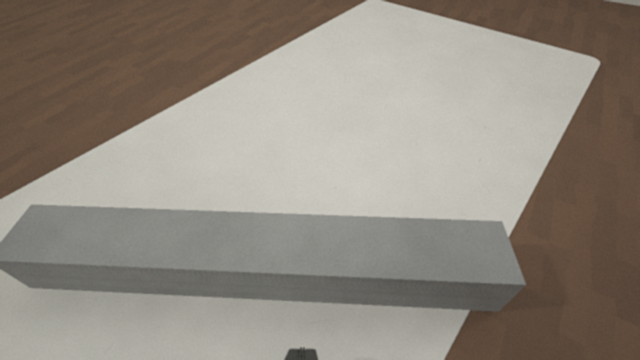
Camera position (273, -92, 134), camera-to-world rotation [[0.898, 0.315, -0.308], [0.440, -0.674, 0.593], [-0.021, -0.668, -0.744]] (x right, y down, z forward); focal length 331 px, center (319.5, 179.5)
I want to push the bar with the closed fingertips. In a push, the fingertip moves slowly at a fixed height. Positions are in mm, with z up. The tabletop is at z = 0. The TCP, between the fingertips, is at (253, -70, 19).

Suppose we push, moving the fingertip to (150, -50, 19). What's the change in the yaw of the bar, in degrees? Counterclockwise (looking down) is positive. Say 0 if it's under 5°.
-15

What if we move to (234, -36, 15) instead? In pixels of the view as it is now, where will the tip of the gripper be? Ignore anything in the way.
(303, 253)

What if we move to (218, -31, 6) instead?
(276, 240)

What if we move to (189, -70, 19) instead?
(155, 274)

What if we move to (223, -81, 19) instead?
(205, 346)

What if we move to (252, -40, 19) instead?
(338, 273)
